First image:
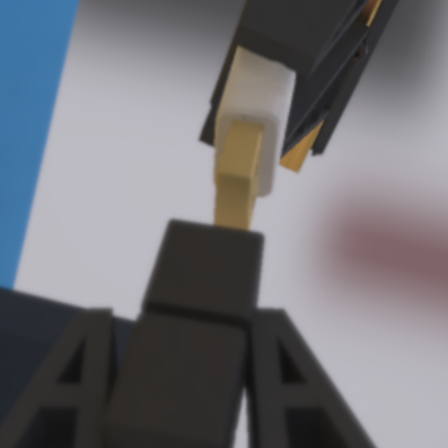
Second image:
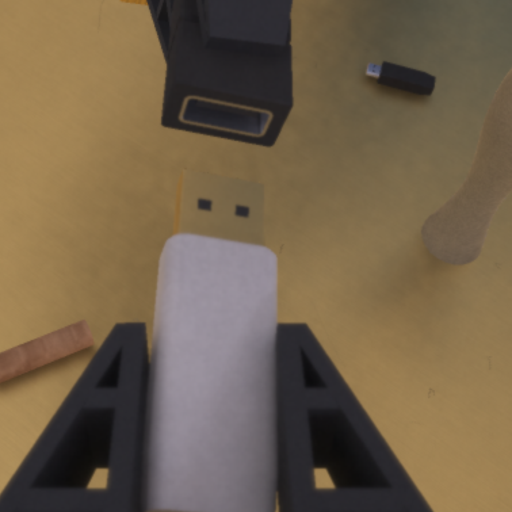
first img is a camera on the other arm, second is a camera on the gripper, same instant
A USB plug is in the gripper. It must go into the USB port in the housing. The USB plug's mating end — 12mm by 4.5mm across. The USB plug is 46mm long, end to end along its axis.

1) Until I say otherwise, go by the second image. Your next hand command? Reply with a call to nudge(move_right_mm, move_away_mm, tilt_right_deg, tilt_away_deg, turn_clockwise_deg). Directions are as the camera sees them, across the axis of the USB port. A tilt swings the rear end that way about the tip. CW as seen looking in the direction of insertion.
nudge(0.3, 0.1, 0, 0, 0)
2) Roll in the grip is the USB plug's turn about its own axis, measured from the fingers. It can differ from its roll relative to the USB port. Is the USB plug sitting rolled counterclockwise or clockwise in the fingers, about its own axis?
Clockwise
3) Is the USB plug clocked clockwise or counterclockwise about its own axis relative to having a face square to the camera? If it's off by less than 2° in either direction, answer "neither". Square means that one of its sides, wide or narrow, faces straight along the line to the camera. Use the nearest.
Clockwise
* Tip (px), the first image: (231, 212)
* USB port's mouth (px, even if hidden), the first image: (213, 282)
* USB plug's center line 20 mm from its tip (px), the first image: (253, 123)
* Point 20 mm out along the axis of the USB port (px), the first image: (239, 176)
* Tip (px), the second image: (220, 184)
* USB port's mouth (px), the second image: (225, 116)
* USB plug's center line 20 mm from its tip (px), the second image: (215, 308)
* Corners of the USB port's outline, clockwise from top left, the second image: (188, 97), (270, 113), (260, 134), (181, 119)
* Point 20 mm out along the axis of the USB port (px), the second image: (221, 225)
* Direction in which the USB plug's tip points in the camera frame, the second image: [0.04, -0.81, 0.58]
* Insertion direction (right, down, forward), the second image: [0.04, -0.81, 0.58]
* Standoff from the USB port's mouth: 13.0 mm
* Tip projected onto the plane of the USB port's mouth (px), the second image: (223, 115)
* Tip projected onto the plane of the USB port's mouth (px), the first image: (213, 284)
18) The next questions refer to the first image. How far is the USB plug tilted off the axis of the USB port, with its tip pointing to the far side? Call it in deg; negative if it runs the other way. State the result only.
0.0
